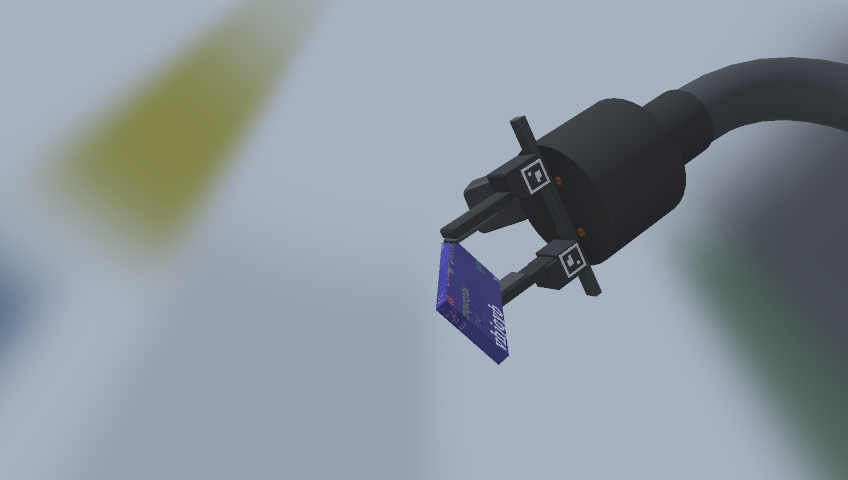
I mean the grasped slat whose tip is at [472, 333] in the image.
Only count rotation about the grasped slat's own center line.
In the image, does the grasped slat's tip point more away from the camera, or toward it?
toward
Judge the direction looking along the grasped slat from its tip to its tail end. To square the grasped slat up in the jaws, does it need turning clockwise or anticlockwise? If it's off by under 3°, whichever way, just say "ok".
clockwise
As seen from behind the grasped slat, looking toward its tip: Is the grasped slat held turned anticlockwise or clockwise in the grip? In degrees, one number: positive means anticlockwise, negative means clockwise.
-22
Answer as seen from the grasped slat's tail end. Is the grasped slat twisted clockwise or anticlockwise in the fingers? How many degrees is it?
22° clockwise
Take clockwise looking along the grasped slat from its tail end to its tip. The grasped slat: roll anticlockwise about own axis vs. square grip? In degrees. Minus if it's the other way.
-22
